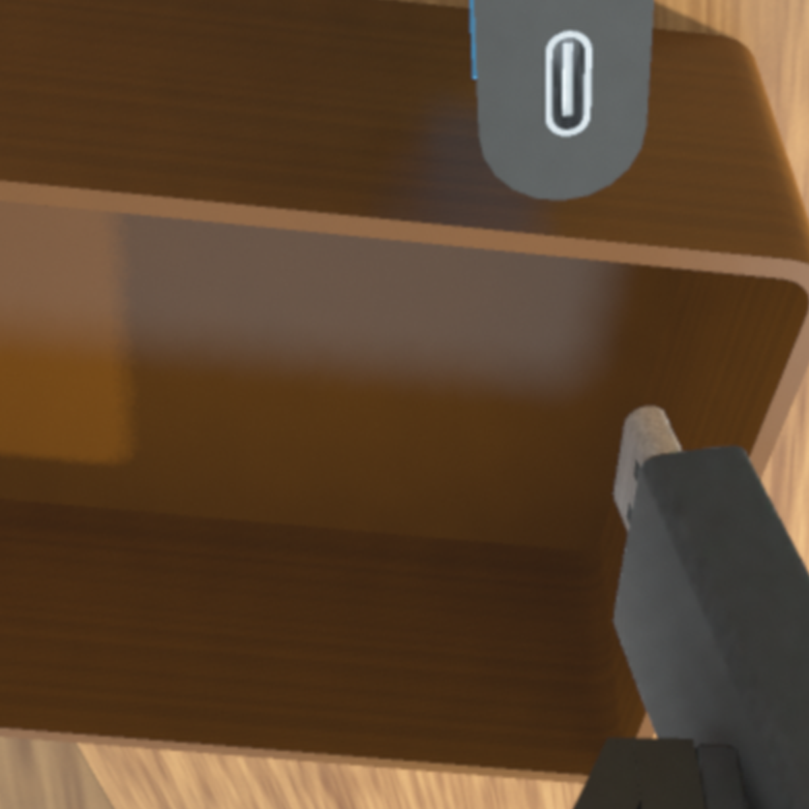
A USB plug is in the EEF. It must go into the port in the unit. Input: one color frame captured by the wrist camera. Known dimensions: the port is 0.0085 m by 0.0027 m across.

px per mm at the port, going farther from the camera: 10.8
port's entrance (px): (568, 84)
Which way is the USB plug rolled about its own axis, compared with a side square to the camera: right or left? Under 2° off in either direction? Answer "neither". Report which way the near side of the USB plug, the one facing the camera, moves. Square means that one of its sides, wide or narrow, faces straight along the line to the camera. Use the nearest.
right
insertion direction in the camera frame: [0.03, -0.71, 0.71]
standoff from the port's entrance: 42.8 mm
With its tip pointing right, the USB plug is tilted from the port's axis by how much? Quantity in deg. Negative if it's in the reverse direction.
-11
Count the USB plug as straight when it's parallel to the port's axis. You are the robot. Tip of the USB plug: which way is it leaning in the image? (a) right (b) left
b
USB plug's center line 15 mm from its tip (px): (720, 642)
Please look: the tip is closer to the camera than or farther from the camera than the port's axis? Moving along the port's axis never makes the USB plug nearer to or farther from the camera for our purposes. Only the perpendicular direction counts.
farther
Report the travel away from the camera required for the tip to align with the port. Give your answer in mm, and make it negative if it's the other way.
-2.0
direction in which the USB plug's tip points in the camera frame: [-0.17, -0.69, 0.71]
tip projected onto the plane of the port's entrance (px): (587, 102)
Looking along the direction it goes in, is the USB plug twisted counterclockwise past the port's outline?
No.
